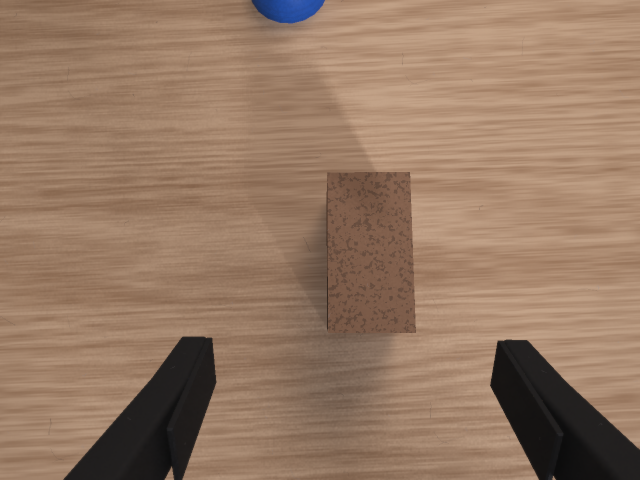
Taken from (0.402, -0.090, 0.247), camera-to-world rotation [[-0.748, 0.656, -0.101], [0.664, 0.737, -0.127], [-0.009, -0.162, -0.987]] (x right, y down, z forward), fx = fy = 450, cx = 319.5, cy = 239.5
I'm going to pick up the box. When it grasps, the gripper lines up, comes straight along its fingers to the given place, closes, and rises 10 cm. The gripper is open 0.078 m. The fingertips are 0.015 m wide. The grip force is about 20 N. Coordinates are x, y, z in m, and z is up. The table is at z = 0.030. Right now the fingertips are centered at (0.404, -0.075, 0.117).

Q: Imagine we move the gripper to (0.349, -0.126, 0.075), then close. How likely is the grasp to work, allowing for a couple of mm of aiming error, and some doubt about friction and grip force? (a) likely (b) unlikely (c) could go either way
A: c
